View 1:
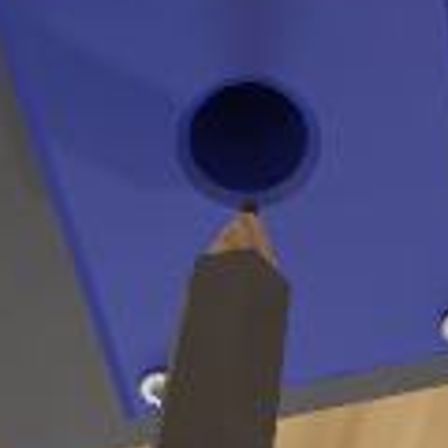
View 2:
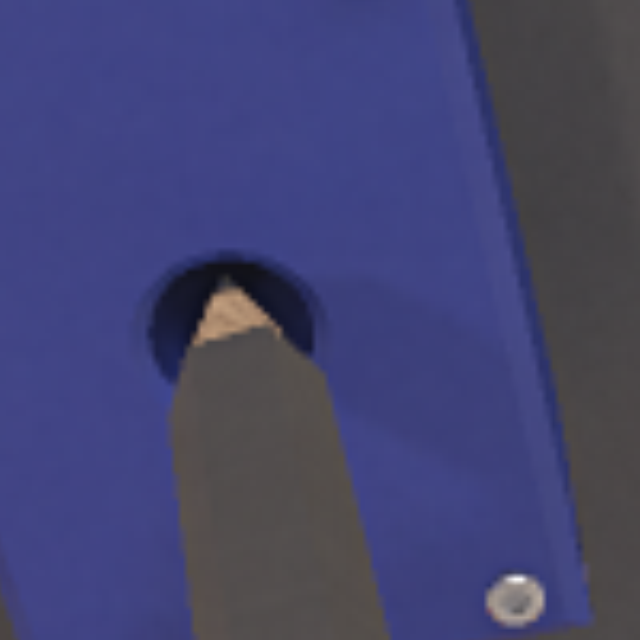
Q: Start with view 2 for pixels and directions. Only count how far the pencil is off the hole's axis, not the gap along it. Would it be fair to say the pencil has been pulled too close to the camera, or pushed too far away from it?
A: pulled
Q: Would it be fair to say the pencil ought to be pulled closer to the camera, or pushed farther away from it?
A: pushed
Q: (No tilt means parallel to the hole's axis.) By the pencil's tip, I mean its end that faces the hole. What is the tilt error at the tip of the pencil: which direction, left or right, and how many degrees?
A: Left, 7°
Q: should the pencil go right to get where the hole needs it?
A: yes
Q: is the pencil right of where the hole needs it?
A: no
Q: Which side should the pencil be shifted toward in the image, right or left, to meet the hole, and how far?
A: Right, 0.8 mm
